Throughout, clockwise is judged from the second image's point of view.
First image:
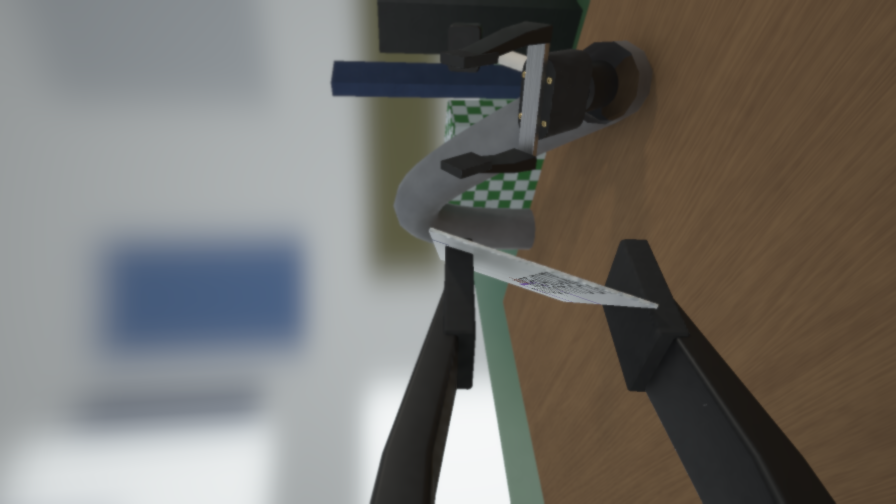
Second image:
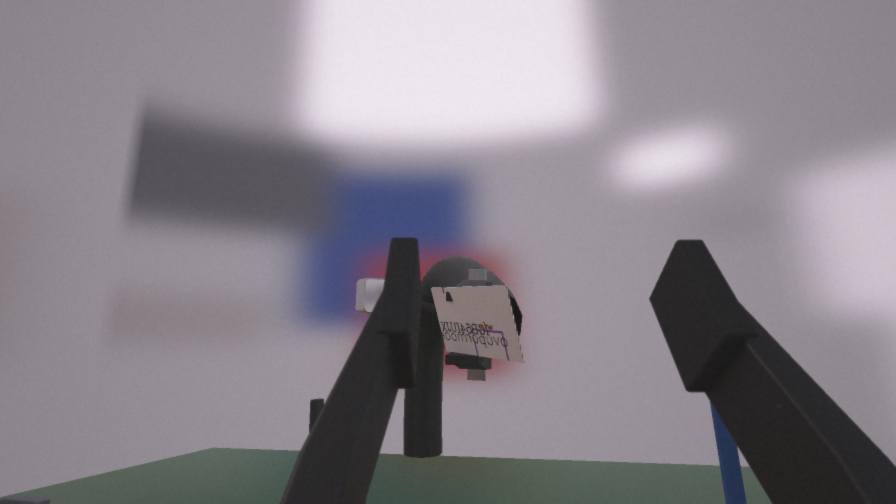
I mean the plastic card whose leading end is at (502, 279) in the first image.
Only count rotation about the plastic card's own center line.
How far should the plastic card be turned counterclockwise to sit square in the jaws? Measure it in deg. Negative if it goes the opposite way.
-18
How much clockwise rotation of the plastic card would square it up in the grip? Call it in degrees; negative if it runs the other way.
18
